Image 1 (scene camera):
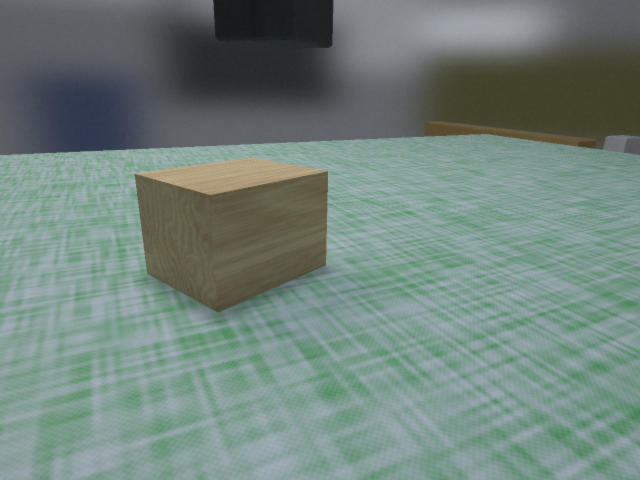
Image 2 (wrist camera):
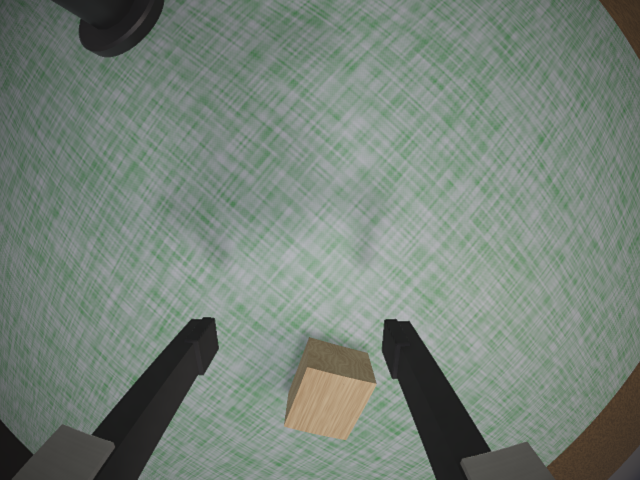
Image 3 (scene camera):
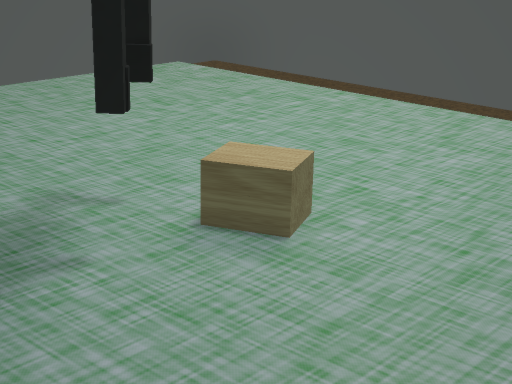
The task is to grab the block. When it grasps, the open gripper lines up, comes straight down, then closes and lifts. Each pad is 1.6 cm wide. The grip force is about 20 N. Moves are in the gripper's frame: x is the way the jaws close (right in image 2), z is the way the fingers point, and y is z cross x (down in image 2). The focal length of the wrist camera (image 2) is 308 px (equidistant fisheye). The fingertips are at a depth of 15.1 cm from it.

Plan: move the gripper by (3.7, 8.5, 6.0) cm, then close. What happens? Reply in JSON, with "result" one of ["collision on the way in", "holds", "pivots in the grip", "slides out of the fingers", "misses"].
{"result": "collision on the way in"}

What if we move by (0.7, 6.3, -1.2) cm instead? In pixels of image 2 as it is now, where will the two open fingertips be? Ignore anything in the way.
(239, 435) and (388, 436)

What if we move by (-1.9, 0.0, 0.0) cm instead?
(184, 330) and (345, 335)

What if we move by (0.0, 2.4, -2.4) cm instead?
(210, 397) and (387, 401)

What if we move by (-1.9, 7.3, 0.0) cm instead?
(206, 428) and (340, 435)

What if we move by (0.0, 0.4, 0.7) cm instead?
(222, 333) and (379, 335)

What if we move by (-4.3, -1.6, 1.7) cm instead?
(157, 291) and (299, 296)

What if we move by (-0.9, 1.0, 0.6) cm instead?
(208, 343) and (363, 347)

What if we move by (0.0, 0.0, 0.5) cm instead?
(219, 329) and (380, 331)
